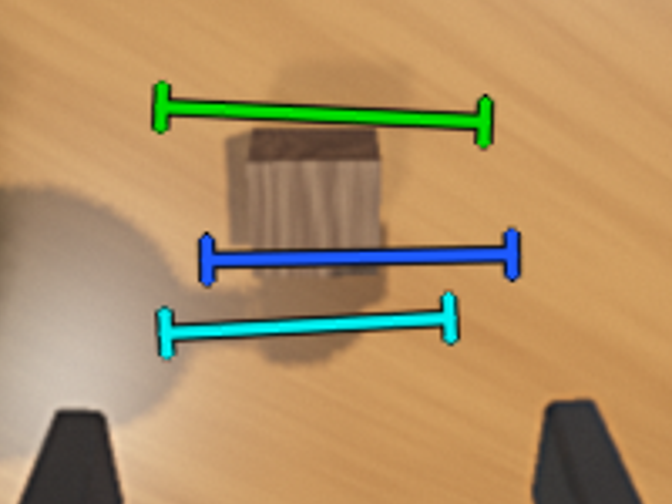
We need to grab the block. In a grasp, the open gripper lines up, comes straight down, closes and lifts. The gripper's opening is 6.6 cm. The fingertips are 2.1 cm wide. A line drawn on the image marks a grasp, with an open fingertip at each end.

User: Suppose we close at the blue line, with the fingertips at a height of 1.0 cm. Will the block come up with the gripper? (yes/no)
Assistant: yes
